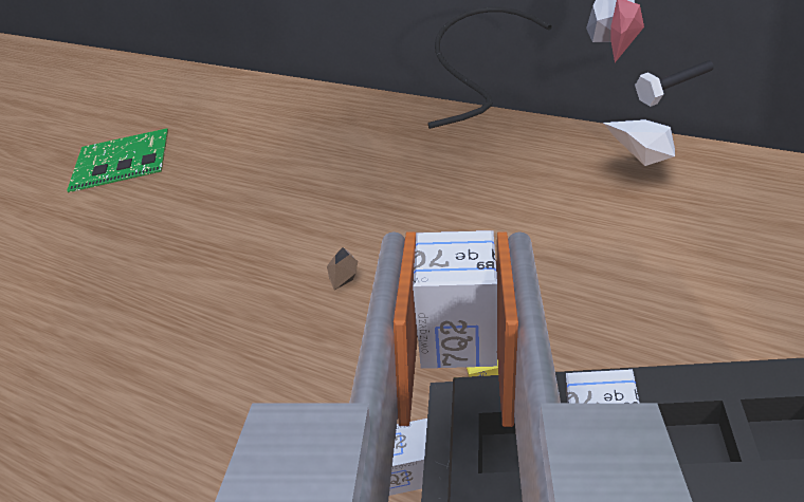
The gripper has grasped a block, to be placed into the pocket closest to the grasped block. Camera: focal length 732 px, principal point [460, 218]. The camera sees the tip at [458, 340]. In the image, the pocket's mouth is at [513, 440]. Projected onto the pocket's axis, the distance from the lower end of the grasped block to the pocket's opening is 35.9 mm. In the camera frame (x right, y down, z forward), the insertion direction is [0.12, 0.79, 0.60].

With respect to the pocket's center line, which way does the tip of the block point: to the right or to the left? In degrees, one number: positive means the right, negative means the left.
-5

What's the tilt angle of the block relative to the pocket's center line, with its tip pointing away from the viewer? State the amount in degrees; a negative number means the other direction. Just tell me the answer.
+1

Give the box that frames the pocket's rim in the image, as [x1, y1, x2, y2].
[478, 409, 551, 473]

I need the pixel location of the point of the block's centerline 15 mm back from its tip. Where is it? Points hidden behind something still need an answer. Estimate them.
[456, 288]

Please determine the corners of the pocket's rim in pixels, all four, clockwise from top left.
[478, 413], [546, 409], [551, 470], [478, 473]

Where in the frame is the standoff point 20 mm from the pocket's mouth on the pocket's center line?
[507, 386]

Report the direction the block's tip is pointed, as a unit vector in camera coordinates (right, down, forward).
[0.03, 0.79, 0.61]

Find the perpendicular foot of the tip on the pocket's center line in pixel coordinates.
[501, 336]

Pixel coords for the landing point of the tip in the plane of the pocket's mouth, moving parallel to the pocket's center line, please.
[476, 443]
